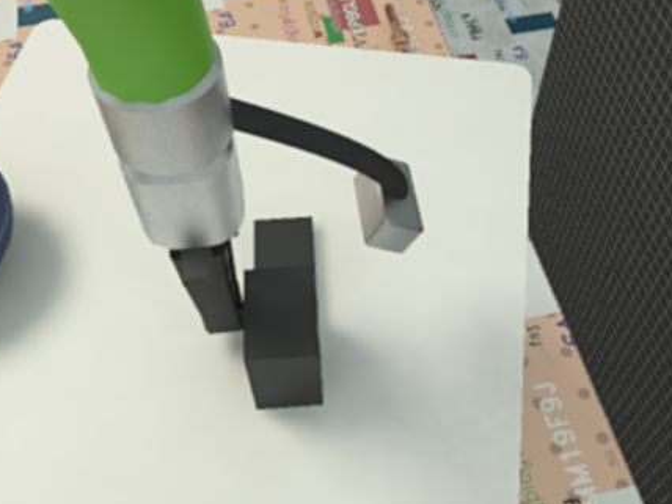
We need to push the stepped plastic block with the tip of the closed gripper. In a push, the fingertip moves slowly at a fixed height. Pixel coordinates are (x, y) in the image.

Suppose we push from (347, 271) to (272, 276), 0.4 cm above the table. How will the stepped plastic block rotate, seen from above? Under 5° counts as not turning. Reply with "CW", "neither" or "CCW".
CCW
